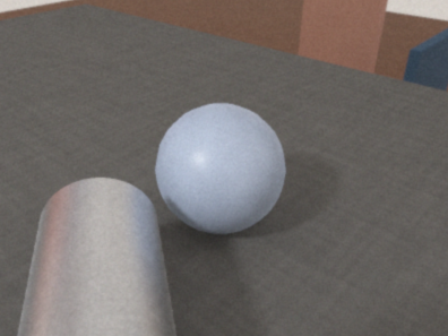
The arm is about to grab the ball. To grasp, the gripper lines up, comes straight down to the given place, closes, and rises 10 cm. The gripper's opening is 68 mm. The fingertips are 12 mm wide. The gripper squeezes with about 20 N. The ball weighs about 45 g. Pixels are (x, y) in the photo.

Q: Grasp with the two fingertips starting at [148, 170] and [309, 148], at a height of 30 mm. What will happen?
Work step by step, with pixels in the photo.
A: Way in: clear.
The fingers overlap it by 22 mm from their tips.
Width at the pads: 50 mm
Once gripped, the pads press on it about 10° from head-on.
Weight: about 45 g
Center of mass: [220, 168], 1 mm horizontally from the middle of where it's gripped
The pads can hold that.
Answer: It's held firmly, and lifts cleanly.
